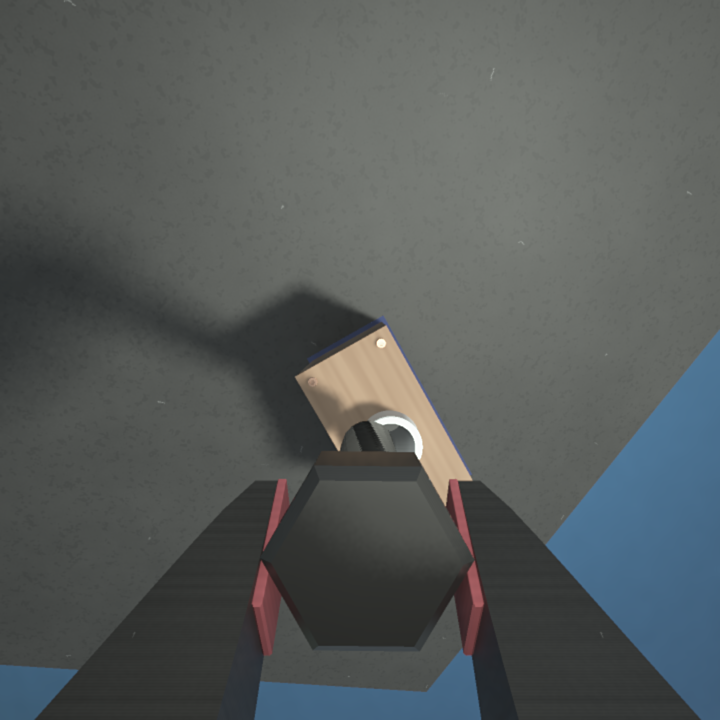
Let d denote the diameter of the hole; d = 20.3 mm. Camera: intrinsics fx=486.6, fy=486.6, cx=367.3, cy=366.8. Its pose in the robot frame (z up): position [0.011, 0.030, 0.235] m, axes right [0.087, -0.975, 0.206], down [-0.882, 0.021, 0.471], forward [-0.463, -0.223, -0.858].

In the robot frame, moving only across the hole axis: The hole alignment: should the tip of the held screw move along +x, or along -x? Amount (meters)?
0.0029 m -x
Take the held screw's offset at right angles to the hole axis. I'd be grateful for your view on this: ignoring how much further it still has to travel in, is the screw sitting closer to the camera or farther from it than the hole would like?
closer
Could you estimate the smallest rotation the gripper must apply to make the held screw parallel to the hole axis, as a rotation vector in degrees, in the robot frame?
[1, -5, 1]
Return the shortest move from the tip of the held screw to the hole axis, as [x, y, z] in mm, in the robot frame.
[-2.9, -9.1, 3.4]
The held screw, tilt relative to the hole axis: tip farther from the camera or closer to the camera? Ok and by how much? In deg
6° farther
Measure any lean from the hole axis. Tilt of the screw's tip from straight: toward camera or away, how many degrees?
Away, 6°
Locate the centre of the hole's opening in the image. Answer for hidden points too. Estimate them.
(390, 447)
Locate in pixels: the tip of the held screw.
(367, 445)
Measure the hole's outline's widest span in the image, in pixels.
50
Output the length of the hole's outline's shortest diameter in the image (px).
48
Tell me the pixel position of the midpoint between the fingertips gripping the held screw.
(367, 503)
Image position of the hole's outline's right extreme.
(415, 445)
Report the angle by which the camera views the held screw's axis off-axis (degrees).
10
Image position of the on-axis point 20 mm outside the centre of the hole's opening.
(393, 463)
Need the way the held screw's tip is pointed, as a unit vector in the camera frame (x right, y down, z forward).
[0.00, -0.02, 1.00]
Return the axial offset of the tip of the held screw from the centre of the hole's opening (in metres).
0.0102
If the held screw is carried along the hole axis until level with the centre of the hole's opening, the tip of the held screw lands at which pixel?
(367, 438)
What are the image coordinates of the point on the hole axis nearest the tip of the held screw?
(392, 455)
